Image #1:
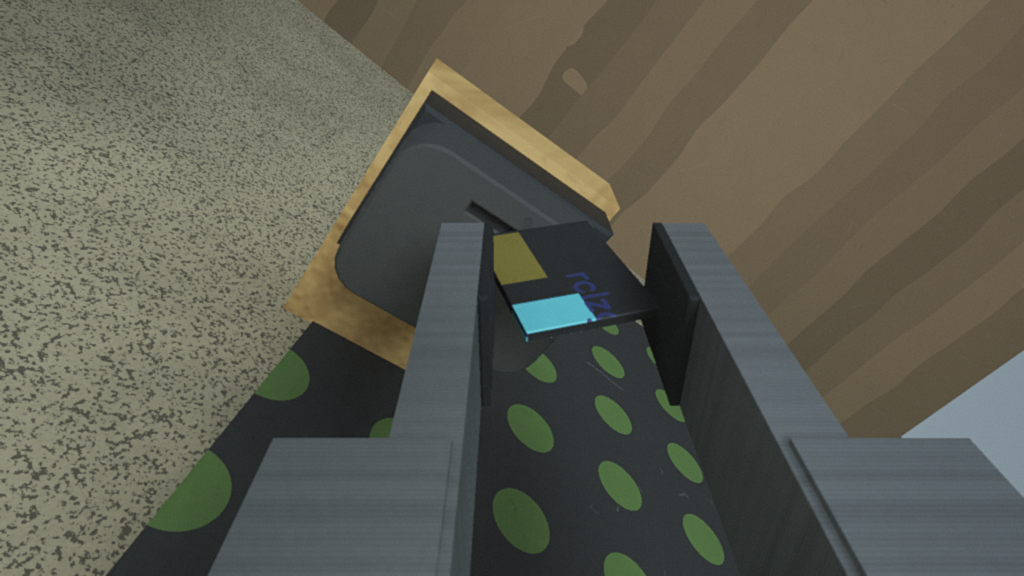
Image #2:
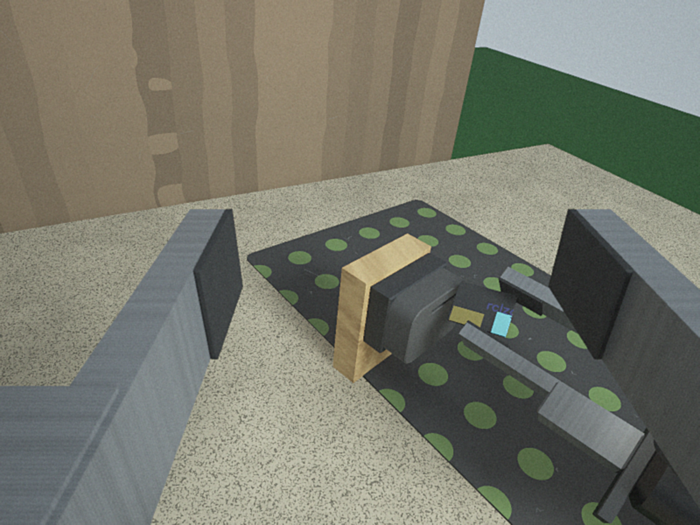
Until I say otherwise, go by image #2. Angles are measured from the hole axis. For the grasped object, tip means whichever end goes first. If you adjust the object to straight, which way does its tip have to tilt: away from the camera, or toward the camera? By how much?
Away from the camera, 8.8 degrees
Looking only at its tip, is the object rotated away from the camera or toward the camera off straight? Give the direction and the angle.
Toward the camera, 8.8°
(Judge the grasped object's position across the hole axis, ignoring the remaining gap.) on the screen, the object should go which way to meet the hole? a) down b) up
a
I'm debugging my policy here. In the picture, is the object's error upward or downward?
Upward
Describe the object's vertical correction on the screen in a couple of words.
Move it down
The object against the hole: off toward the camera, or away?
toward the camera
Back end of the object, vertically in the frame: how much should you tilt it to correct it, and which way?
15.3°, down
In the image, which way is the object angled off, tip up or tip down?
Tip down
